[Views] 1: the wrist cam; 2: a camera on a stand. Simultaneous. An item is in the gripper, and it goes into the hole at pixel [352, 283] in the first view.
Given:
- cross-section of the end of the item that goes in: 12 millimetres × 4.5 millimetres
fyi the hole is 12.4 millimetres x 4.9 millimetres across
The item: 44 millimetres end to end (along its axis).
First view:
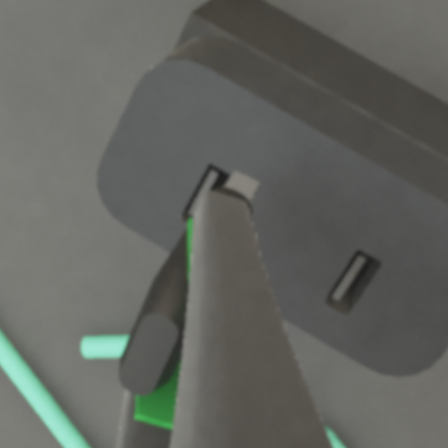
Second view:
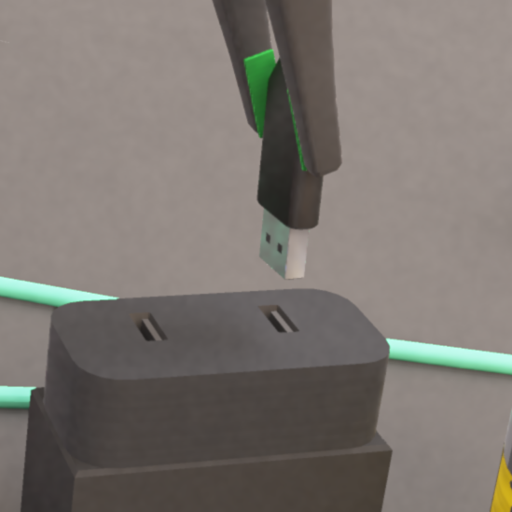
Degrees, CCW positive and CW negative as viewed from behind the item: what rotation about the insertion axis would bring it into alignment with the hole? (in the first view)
-4°

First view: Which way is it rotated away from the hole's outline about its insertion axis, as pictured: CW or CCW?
CCW

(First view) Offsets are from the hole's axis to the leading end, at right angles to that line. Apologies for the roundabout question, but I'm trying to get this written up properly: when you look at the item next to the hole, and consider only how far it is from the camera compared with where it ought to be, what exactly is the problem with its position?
It's too close to the camera

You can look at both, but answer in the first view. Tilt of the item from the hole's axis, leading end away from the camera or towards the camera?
towards

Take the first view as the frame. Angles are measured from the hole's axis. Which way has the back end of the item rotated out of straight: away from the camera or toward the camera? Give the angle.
Away from the camera, 2°

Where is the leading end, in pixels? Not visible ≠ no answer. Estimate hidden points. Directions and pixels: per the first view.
[233, 207]

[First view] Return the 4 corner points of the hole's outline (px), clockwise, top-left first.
[358, 248], [383, 262], [347, 316], [323, 302]

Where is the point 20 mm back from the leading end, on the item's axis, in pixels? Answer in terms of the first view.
[200, 264]

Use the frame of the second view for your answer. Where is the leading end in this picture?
[281, 267]

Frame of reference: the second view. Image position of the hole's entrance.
[148, 326]

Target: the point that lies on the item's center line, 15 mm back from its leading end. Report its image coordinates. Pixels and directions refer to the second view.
[288, 199]

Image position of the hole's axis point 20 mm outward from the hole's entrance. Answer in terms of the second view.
[157, 240]

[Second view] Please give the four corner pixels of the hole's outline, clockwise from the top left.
[128, 313], [150, 312], [168, 339], [146, 341]

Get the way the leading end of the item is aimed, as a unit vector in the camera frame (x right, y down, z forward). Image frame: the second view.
[-0.05, 0.93, 0.37]

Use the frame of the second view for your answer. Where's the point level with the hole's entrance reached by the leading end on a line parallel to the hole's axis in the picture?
[270, 340]

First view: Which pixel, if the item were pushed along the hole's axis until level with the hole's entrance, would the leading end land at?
[256, 172]

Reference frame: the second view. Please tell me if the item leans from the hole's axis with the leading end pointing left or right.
right

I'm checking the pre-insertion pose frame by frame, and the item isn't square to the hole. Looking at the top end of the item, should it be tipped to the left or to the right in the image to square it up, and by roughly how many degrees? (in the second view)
To the right, about 2°
